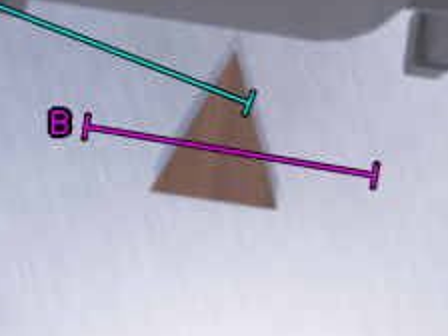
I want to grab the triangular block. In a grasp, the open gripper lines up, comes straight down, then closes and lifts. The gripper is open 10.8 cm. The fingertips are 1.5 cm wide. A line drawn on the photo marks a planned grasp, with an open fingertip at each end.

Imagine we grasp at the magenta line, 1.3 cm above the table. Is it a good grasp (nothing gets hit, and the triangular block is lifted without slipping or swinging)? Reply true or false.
true
